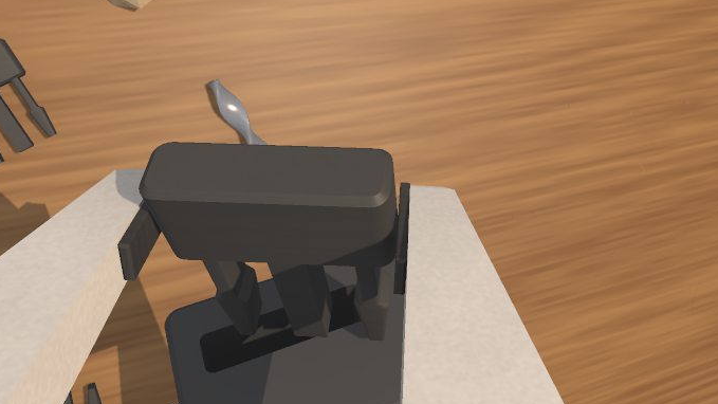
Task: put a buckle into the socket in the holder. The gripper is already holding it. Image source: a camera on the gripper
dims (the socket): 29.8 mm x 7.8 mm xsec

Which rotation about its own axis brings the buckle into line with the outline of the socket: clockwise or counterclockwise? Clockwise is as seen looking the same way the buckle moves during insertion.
Counterclockwise

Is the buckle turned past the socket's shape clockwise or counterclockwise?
clockwise
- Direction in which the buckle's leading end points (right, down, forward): [0.01, 0.64, 0.77]
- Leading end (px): [314, 320]
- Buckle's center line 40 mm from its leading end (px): [272, 189]

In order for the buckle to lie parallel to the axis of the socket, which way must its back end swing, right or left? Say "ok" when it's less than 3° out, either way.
Right
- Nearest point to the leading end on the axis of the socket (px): [285, 321]
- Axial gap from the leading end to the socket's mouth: 1.8 mm

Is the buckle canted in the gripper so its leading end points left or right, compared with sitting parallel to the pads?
Right
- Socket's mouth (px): [286, 326]
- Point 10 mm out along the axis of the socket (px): [279, 299]

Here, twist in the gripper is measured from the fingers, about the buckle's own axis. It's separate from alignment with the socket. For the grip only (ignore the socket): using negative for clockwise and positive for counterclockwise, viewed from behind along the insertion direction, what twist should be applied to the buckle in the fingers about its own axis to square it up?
2°

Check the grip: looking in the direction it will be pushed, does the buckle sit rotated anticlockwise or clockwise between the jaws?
It sits rotated clockwise between the jaws.
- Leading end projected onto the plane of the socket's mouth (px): [315, 325]
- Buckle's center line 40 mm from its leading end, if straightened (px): [292, 184]
